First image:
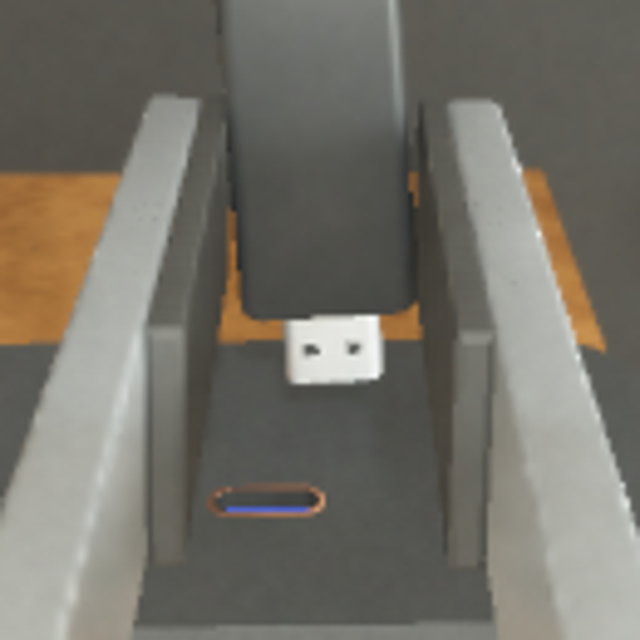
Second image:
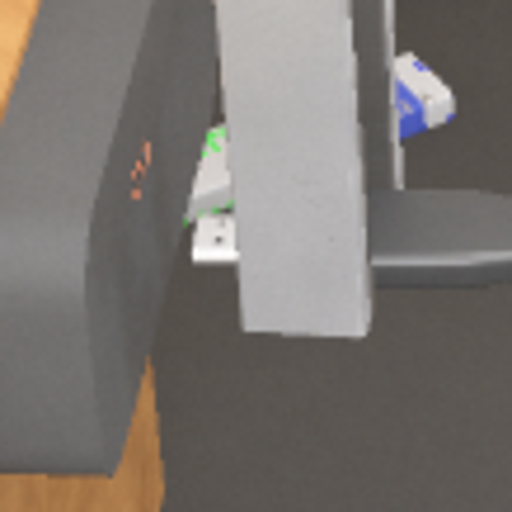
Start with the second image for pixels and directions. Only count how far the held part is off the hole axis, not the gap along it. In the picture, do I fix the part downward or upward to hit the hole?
Fix it upward in the picture.

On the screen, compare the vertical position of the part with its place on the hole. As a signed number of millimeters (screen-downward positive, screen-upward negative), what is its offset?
+8.7 mm

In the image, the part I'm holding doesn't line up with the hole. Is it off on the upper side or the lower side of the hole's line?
lower

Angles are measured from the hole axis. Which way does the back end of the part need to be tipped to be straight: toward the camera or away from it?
The back end needs to be tipped toward the camera.

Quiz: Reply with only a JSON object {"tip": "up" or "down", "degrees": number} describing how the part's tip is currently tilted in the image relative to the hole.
{"tip": "down", "degrees": 2}

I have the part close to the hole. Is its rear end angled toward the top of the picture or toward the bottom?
Top
